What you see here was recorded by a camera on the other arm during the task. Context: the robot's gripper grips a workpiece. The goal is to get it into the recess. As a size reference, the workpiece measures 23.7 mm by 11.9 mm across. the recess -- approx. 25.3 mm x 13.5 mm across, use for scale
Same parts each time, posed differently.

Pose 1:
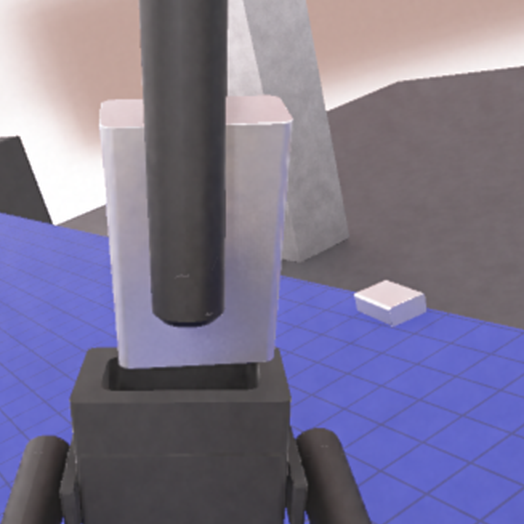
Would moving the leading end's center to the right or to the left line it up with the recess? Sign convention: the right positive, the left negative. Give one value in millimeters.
-2.2
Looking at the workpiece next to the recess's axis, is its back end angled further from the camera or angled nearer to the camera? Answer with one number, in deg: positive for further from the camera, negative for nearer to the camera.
-11
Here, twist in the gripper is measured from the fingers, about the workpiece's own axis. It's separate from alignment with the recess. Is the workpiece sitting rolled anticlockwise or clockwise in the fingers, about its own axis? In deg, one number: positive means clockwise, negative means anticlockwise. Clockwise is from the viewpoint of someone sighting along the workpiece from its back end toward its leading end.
-7
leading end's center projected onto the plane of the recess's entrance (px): [195, 374]
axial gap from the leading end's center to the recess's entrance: 5.4 mm

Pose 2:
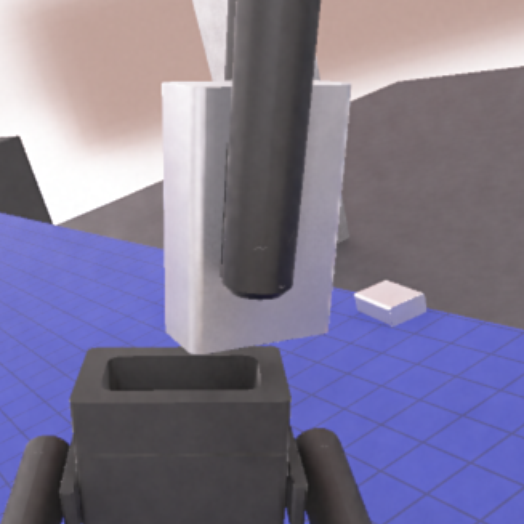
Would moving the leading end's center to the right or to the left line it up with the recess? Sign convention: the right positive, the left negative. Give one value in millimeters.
-10.4
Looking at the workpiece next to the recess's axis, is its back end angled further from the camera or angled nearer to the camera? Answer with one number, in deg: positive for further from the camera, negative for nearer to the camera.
0
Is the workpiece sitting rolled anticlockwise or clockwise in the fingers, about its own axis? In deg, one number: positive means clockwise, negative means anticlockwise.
-25
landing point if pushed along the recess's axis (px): [245, 374]
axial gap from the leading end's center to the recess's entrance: 7.5 mm
